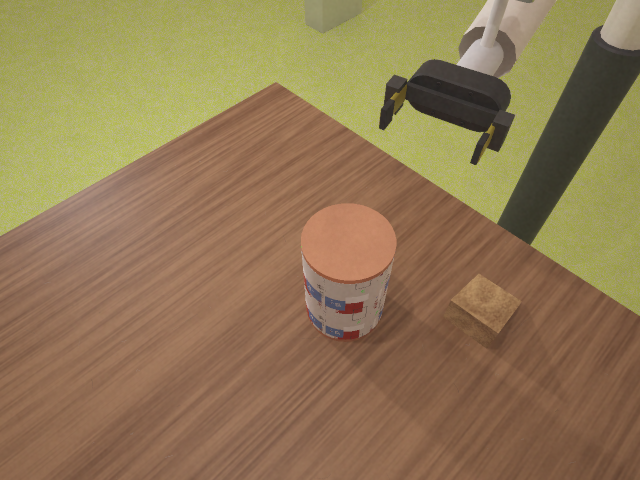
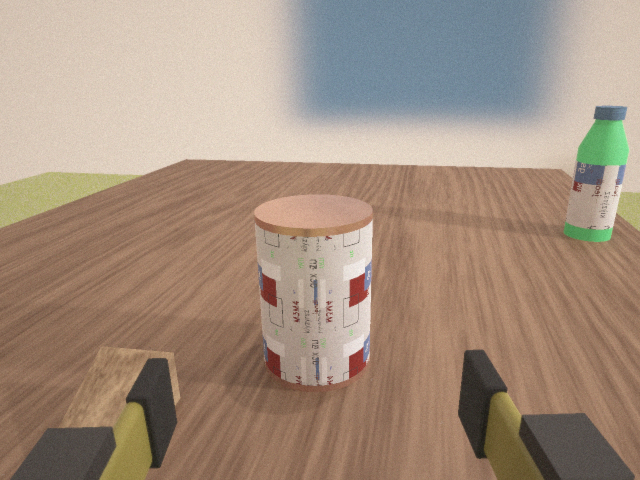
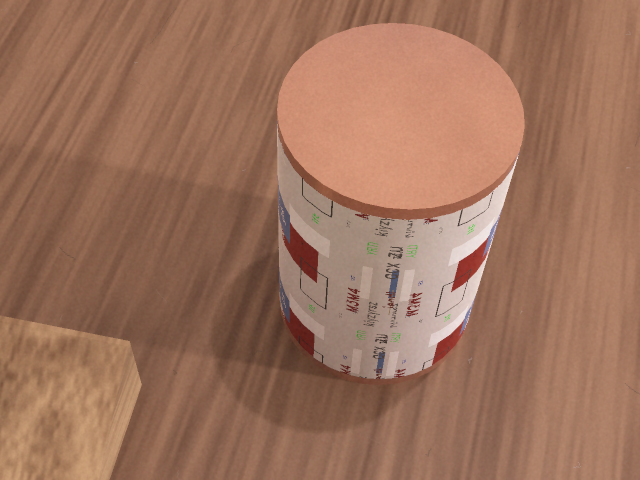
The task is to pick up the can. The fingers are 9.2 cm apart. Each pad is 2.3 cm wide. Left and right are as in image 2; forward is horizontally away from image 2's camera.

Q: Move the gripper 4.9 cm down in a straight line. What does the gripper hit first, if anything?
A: Nothing
